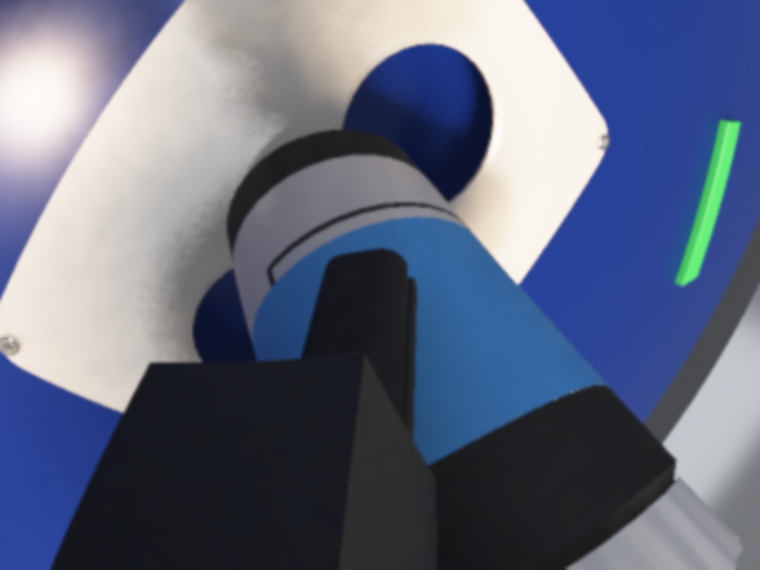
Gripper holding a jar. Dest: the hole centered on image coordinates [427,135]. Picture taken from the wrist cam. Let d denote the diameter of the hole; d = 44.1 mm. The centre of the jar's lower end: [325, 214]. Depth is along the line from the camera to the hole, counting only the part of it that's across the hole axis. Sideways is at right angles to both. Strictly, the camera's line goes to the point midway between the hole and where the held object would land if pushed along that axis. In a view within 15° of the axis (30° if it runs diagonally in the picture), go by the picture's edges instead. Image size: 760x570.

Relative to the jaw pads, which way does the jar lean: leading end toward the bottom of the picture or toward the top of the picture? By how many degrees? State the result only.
14 deg up
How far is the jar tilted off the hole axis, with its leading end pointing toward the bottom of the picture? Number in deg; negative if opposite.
-12
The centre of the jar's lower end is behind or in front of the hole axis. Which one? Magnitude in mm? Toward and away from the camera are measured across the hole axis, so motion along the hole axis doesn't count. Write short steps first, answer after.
Leading end at [325, 214], hole at [427, 135]
Gap along the axis ≈ 6.8 mm
Pushed straight in, it lands at [314, 201]
Its miss has a component of 52.8 px toward the viewer
Scale that way ≈ 3.69 px/mm
Offset = 52.8 / 3.69 = 14.3 mm
Final answer: 14.3 mm in front
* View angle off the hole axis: 36 deg
